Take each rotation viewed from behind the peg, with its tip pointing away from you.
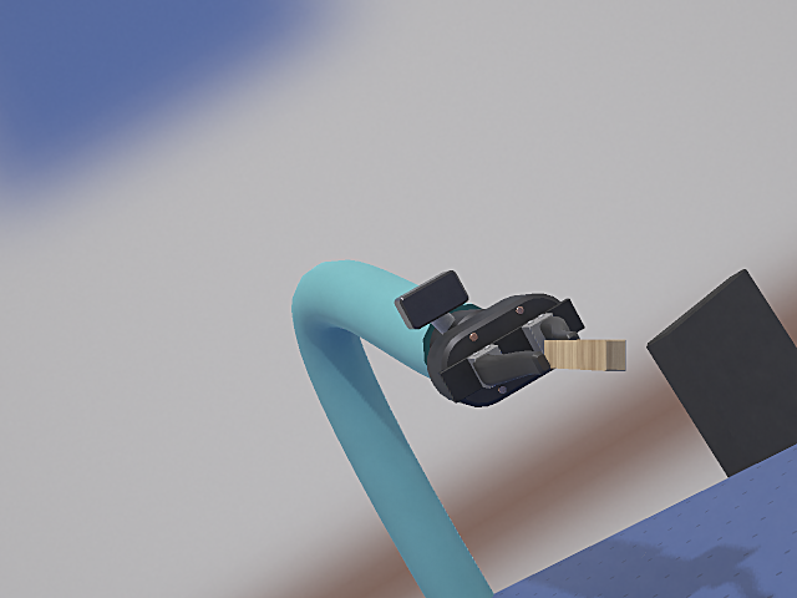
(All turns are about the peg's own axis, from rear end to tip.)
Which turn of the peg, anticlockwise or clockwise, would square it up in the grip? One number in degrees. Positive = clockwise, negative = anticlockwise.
+30.0
